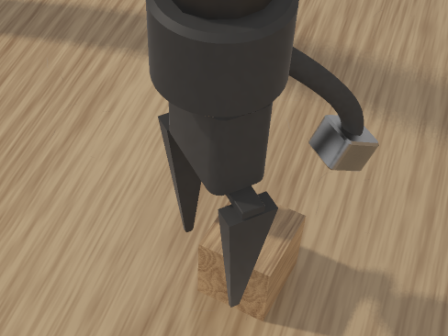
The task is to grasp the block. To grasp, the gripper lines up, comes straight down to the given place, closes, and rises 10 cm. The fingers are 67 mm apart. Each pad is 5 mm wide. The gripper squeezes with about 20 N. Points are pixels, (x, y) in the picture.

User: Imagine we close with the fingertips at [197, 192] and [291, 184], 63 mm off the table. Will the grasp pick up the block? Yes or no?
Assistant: No
